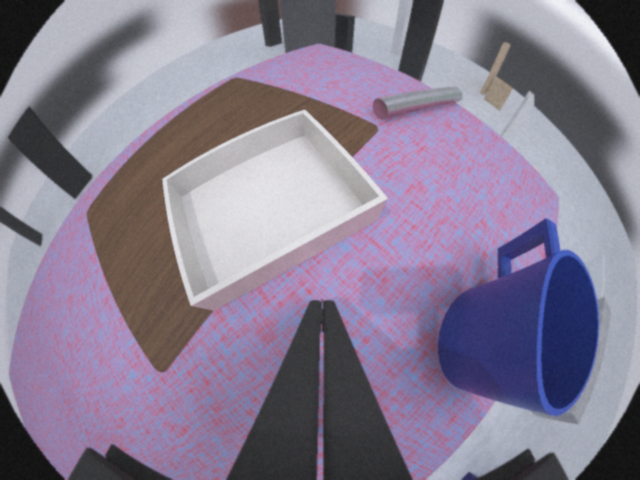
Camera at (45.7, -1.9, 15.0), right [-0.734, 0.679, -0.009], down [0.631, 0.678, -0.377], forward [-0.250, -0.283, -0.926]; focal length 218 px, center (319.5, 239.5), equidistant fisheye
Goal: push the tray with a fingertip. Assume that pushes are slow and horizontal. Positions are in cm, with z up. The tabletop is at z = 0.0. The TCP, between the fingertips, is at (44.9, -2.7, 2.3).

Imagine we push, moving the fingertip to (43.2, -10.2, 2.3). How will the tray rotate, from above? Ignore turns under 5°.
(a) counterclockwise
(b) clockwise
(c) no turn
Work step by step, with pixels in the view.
The push goes from (322, 304) to (266, 205).
In the view, it goes mostly up.
The center of mass is at (261, 198). Projected to the push's height, it's at (256, 188).
The push's line passes through the center of mass.
Pushing up, through the center of mass, slides it with almost no turn.
Answer: c
